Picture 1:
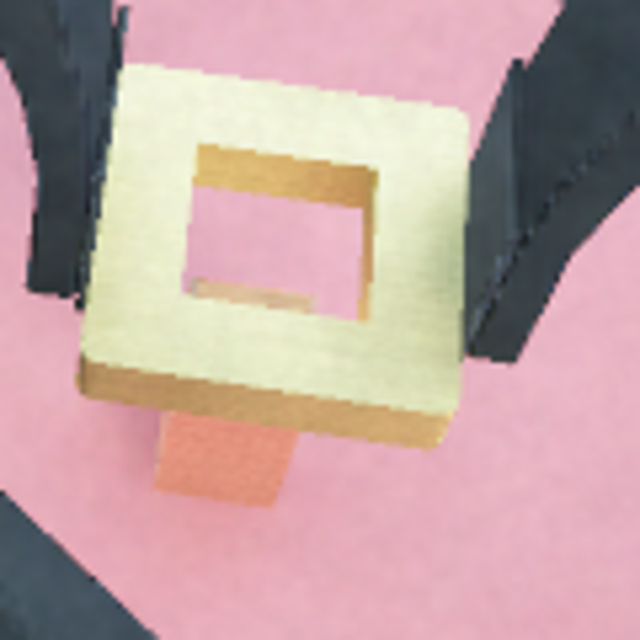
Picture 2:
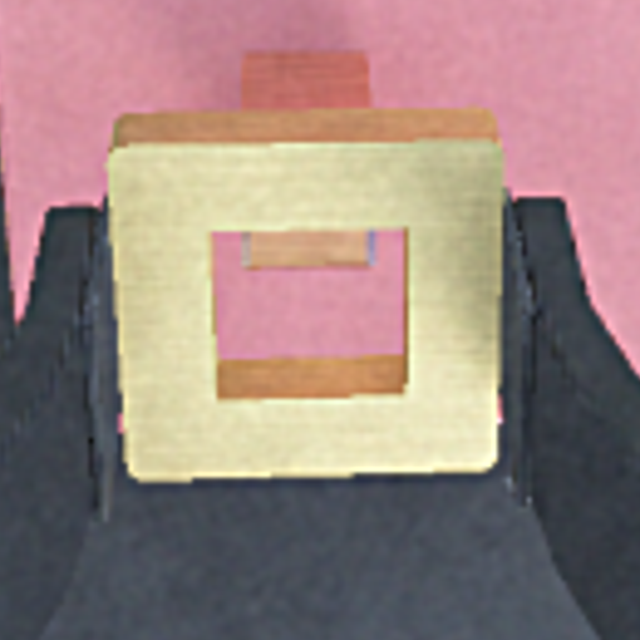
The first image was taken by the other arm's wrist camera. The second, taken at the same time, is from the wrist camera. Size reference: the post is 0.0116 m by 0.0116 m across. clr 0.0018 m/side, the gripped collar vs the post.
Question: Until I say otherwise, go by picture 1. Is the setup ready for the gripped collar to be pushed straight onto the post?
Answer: Yes. It's lined up and straight, so guide it straight on.
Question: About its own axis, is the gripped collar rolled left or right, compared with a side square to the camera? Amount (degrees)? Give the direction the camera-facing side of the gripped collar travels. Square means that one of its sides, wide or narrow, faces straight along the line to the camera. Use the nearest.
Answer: 9° right
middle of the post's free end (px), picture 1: [250, 335]
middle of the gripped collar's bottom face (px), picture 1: [269, 271]
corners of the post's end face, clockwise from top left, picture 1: [199, 279], [310, 296], [303, 393], [188, 376]
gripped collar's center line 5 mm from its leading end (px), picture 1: [278, 239]
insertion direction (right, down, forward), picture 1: [-0.01, 0.54, 0.84]
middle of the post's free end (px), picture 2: [308, 213]
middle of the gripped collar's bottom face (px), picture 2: [309, 276]
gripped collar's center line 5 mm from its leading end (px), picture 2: [310, 306]
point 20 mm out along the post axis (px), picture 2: [310, 331]
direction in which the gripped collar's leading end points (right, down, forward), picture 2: [-0.09, -0.45, 0.89]
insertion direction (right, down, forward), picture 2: [-0.09, -0.45, 0.89]
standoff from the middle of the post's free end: 11.1 mm
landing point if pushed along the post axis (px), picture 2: [308, 213]
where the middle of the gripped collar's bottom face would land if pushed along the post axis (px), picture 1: [250, 335]
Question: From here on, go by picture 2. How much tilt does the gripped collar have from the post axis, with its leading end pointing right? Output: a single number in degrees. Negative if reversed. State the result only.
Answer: 0
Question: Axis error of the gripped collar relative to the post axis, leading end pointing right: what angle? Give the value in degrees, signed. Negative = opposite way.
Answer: 0
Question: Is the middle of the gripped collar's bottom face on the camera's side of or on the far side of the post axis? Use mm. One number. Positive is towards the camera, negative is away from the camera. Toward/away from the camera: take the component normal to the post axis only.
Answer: 0.0
